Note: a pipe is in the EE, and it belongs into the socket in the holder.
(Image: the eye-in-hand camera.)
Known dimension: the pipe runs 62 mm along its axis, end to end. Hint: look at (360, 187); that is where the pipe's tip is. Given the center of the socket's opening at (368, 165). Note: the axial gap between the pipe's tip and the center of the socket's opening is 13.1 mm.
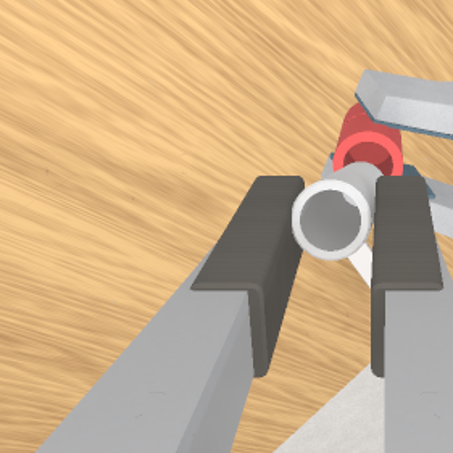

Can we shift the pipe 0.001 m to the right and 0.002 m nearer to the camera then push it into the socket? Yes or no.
No. Tilt the pipe's tail end 4.1 degrees to the right and 15.5 degrees further from the camera, pivoting on its tip. Then make that move, and push it straight in.
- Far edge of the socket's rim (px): (365, 188)
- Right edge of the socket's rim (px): (392, 168)
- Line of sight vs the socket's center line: 19.3 degrees
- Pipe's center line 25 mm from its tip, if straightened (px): (356, 225)
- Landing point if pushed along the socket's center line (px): (362, 171)
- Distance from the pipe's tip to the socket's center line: 0.003 m
